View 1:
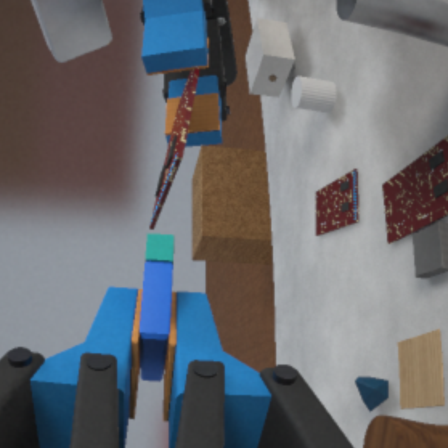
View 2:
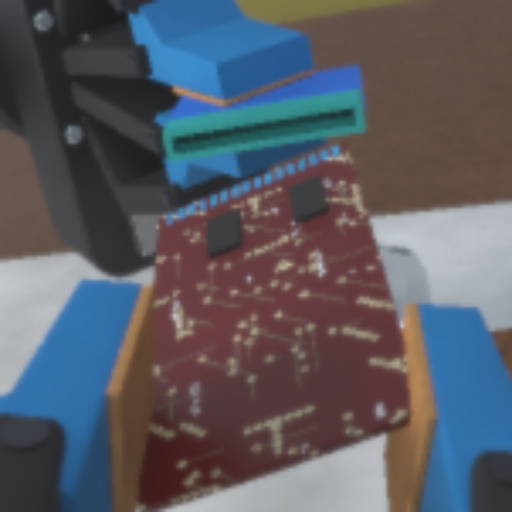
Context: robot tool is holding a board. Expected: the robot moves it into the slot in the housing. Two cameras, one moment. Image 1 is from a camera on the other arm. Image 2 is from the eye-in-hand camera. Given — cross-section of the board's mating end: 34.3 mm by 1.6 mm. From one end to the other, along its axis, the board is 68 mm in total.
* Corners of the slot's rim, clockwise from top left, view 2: [170, 138], [353, 107], [356, 125], [174, 154]
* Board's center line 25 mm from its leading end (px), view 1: [175, 144]
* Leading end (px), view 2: [252, 183]
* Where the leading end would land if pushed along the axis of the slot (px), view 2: [264, 132]
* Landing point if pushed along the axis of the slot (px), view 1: [159, 272]
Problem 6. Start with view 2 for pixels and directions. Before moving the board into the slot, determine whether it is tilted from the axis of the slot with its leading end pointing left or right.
Left
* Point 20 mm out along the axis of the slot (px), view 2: [253, 168]
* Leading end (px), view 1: [164, 196]
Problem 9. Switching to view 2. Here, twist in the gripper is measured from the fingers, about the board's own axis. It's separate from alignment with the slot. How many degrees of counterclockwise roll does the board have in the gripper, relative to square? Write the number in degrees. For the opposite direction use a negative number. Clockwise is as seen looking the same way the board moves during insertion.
26
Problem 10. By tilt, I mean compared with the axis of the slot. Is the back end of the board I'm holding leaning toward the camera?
No.
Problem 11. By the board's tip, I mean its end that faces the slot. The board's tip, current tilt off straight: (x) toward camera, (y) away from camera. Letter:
x
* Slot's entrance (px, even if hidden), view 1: [158, 272]
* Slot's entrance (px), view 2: [262, 131]
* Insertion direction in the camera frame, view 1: [-0.06, 0.90, -0.44]
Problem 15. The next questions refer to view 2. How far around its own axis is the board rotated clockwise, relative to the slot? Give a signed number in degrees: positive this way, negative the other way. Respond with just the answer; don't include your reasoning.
-12
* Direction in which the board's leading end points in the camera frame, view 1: [-0.16, 0.83, -0.53]
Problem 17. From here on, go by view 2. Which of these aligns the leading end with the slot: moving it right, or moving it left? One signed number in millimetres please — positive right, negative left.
-0.4
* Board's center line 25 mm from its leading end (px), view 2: [259, 260]
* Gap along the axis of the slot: 26.1 mm
